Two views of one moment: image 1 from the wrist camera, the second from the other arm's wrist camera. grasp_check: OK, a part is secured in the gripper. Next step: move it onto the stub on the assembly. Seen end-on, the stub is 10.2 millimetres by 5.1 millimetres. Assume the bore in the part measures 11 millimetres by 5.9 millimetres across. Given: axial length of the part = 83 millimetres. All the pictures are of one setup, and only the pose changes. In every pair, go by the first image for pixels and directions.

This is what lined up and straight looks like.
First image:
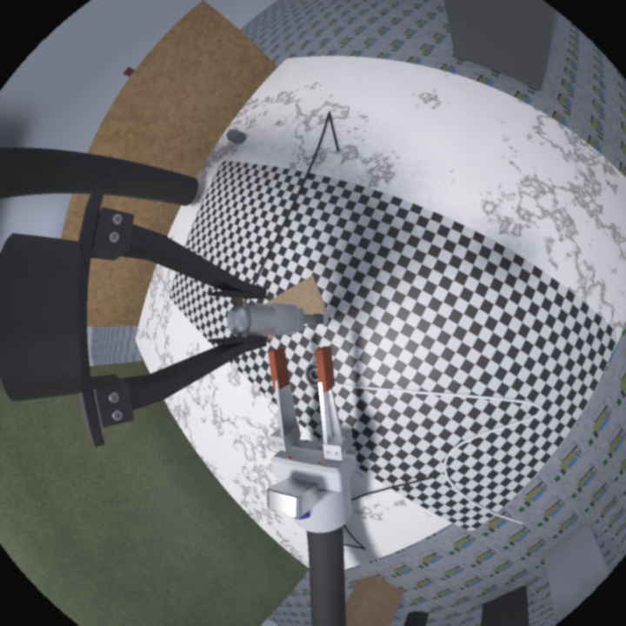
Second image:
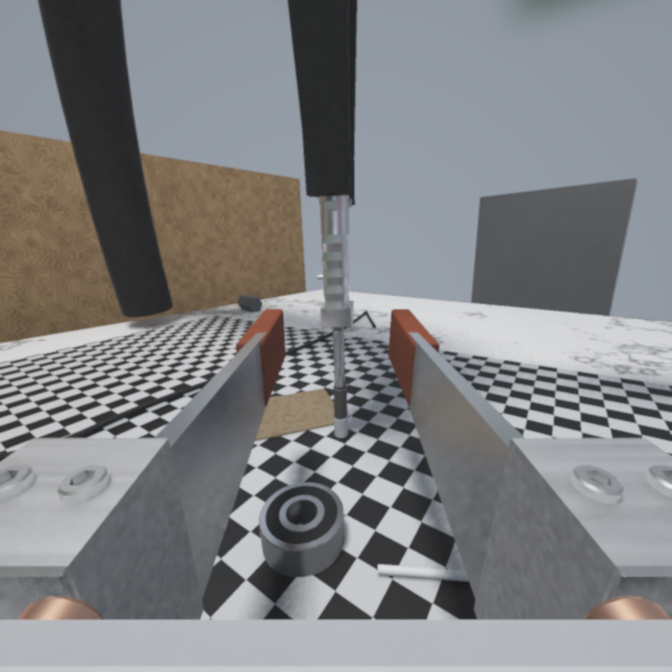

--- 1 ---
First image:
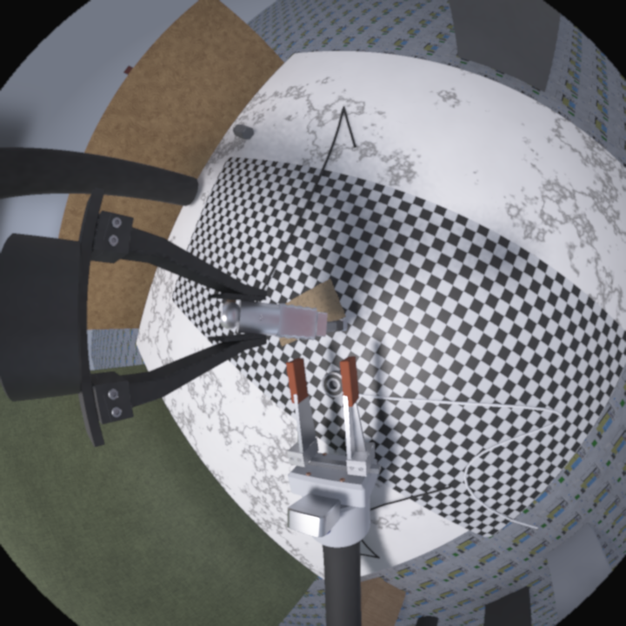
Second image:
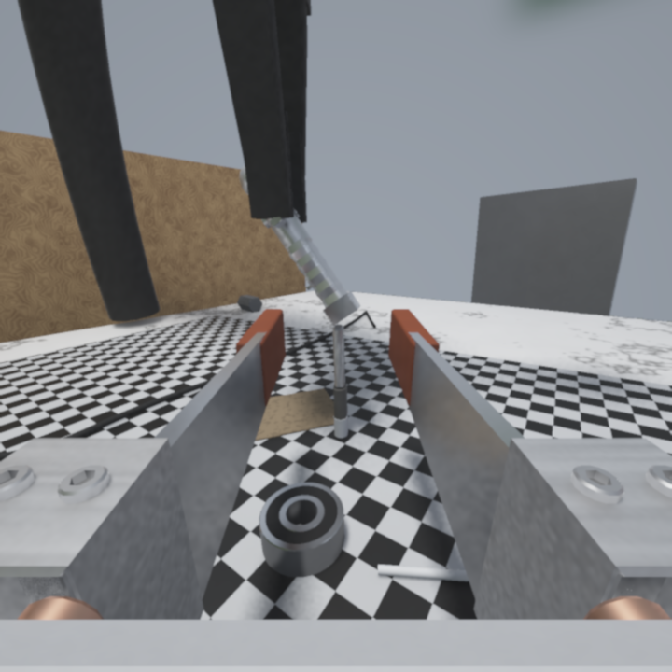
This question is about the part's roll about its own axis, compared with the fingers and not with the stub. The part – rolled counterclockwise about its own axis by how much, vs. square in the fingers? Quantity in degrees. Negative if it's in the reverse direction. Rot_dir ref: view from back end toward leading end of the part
2

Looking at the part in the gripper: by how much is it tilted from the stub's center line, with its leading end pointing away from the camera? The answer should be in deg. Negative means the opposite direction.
-33

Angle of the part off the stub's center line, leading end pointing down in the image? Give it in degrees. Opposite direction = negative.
9

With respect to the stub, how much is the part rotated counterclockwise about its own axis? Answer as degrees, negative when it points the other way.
0

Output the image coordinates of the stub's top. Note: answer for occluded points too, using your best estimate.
(320, 327)

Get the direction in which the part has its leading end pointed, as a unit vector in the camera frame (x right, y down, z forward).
[0.87, 0.10, 0.48]

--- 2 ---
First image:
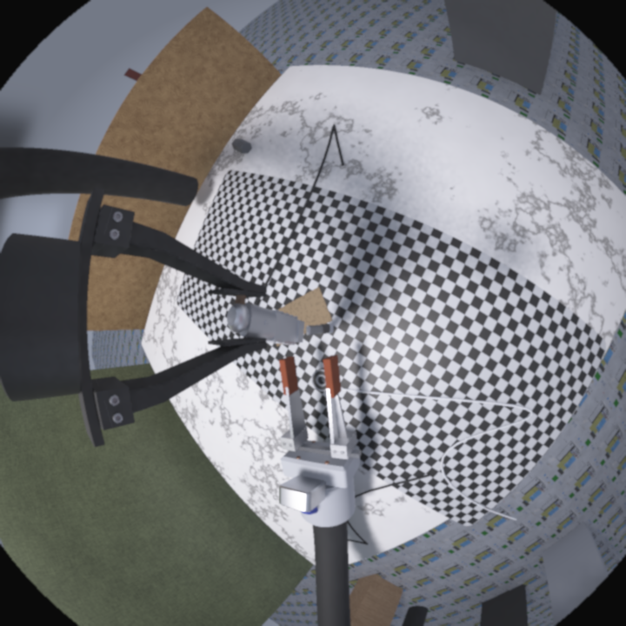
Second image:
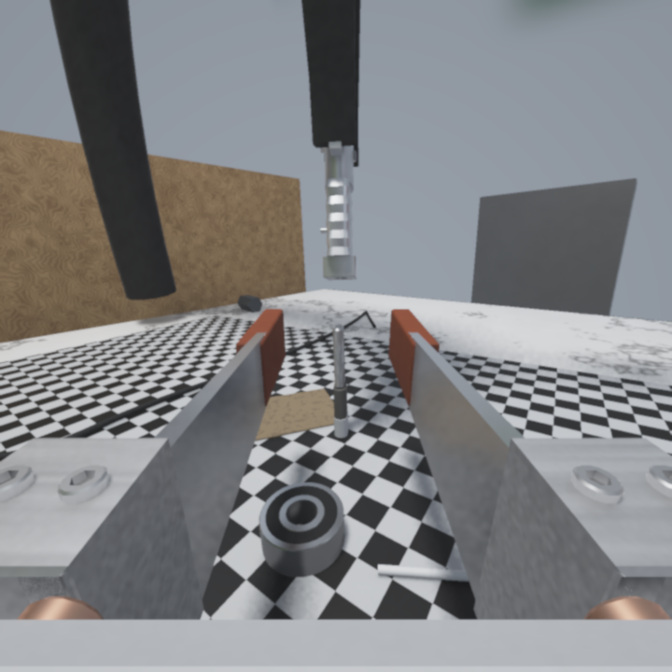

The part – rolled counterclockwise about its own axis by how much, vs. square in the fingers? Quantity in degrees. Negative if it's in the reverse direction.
0

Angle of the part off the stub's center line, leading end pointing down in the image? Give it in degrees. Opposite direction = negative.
10

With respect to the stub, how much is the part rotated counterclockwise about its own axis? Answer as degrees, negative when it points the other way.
0

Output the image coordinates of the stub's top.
(307, 330)

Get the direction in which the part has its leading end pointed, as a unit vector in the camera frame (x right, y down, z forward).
[0.45, 0.17, 0.87]
